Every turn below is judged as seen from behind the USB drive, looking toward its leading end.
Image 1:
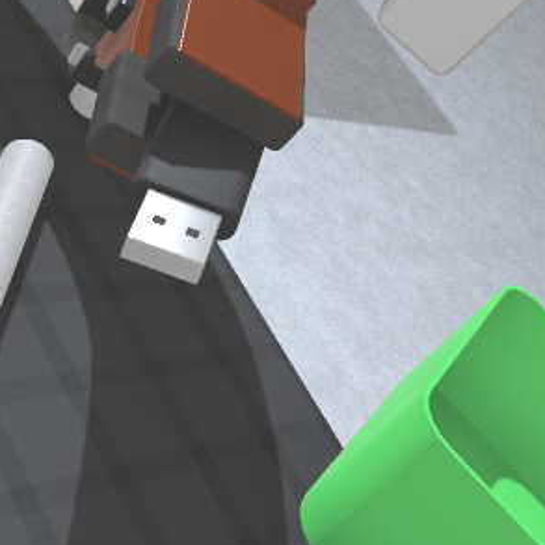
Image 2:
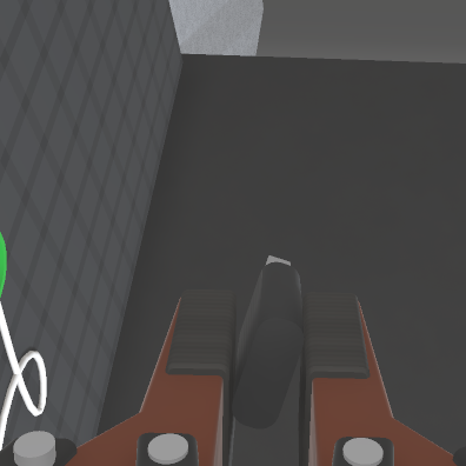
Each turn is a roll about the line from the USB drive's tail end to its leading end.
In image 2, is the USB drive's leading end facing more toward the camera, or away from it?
away
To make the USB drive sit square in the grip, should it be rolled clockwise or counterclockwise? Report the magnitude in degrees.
17° counterclockwise
